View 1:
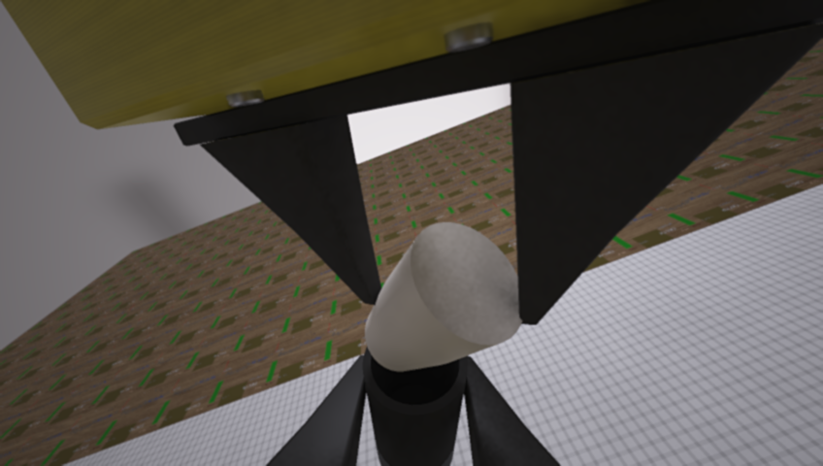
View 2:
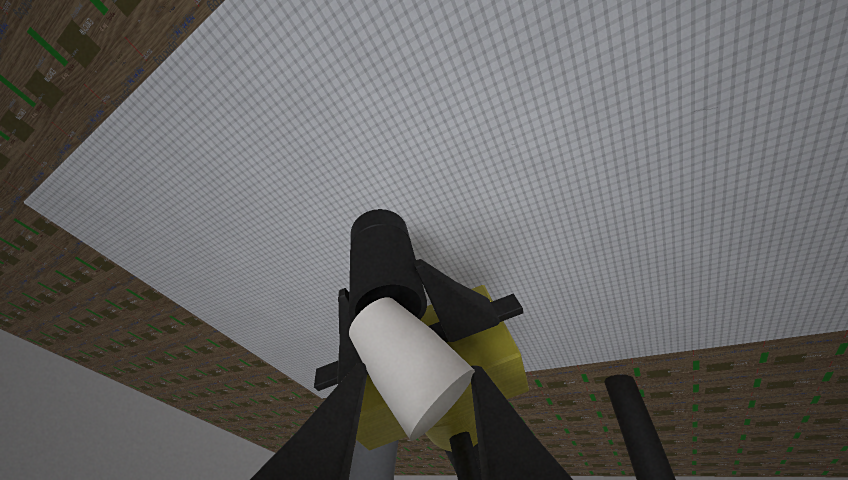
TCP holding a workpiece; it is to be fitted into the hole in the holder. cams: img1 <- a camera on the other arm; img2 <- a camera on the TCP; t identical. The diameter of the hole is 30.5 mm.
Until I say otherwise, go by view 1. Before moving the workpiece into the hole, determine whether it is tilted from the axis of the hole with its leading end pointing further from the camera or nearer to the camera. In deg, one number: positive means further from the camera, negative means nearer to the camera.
+20
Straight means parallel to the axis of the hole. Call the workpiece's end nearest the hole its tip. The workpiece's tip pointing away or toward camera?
away
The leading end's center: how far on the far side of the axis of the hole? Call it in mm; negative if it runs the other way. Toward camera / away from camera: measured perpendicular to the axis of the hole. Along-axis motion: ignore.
+5.2
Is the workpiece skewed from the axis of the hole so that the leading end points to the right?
No
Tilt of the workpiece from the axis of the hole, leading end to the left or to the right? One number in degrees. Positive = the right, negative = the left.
-25
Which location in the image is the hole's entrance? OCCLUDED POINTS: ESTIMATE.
[415, 358]
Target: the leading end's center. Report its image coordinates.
[397, 333]
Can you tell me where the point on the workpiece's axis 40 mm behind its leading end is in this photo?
[461, 283]
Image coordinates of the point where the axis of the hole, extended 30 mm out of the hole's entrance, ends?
[414, 295]
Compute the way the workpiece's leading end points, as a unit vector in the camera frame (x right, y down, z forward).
[-0.43, 0.56, 0.71]
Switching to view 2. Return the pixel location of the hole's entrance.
[389, 309]
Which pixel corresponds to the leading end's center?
[373, 319]
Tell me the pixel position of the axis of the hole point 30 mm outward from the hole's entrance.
[396, 369]
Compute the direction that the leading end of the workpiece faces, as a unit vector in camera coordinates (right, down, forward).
[-0.66, -0.53, 0.53]
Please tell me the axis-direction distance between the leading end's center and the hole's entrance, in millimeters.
6.8 mm
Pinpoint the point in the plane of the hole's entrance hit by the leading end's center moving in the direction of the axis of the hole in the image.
[372, 307]
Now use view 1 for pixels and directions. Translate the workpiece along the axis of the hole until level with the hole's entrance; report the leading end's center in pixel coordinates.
[398, 346]
